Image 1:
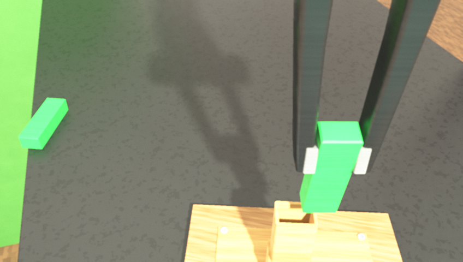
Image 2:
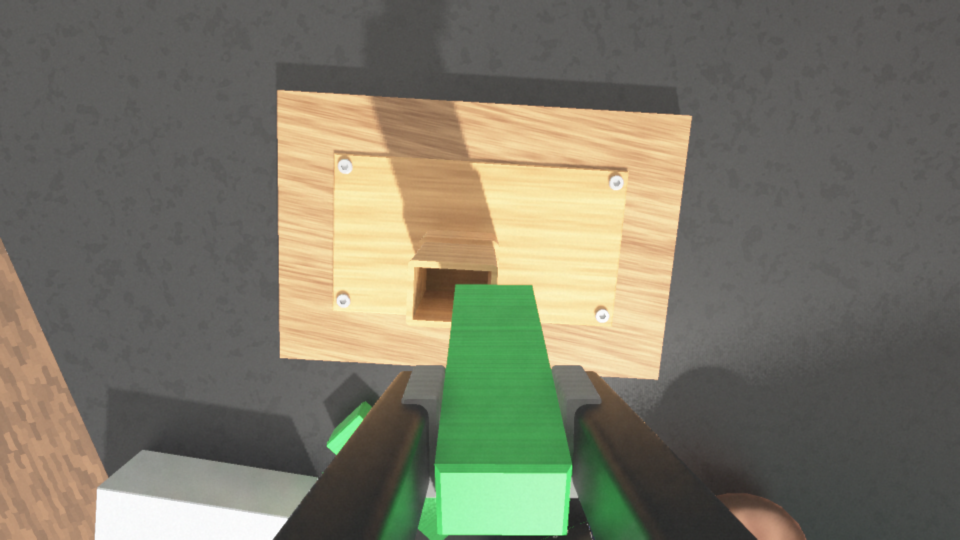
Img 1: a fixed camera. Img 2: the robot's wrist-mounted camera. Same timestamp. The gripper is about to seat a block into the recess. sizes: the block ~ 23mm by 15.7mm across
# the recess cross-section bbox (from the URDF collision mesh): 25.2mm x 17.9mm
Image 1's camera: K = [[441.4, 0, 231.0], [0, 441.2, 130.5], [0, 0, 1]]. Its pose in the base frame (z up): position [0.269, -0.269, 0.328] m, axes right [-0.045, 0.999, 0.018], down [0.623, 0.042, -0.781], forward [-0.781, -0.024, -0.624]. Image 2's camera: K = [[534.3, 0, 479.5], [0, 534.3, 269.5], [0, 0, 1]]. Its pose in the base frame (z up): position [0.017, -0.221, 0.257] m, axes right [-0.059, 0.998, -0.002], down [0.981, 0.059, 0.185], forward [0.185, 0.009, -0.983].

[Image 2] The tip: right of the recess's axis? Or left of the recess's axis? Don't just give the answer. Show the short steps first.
Tip at x=493, y=306, recess at x=451, y=295
Gap along the axis ≈ 11.3 mm
Pushed straight in, it lands at x=492, y=298
Its miss has a component of 41.3 px right
Scale that way ≈ 3.06 px/mm
Offset = 41.3 / 3.06 = 13.5 mm
So: Right
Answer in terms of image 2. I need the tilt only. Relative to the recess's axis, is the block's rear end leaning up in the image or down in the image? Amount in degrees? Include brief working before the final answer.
Tip at x=493, y=306
50 mm back along its center line: x=498, y=405
If it were straight, that would be at x=499, y=365
The difference has a component of 41.8 px down in the image
At about 4.34 px/mm, that's 41.8 / 4.34 = 9.6 mm
Its rear end leans asin(9.6 / 50) = 11° that way, so its tip points up in the image
So: 11° down
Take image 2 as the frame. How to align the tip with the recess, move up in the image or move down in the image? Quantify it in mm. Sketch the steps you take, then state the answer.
Tip at x=493, y=306, recess at x=451, y=295
Gap along the axis ≈ 11.3 mm
Pushed straight in, it lands at x=492, y=298
Its miss has a component of 2.2 px down in the image
Scale that way ≈ 2.97 px/mm
Offset = 2.2 / 2.97 = 0.7 mm
So: 0.7 mm up
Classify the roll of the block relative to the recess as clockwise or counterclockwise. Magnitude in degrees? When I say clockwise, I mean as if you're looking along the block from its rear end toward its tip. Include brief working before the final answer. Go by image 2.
Across its tip, its midline runs from x=459, y=306 to x=528, y=306
Matched to the recess, that would run from x=459, y=304 to x=527, y=308
So it's rolled about 3° counterclockwise
So: 3° counterclockwise
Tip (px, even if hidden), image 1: x=317, y=203
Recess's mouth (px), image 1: x=296, y=213
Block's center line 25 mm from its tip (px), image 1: x=323, y=183
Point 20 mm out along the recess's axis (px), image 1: x=299, y=194
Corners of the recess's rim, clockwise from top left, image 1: x=277, y=203, x=312, y=204, x=315, y=224, x=278, y=222
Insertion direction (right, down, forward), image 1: [-0.02, 0.78, 0.62]
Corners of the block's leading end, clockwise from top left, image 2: x=459, y=286, x=528, y=286, x=527, y=326, x=459, y=326
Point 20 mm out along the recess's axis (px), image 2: x=447, y=311
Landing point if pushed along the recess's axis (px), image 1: x=315, y=214
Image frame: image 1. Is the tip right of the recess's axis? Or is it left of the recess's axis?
Right
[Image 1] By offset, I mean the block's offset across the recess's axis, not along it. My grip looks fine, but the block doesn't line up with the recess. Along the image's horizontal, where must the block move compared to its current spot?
To the left of it.
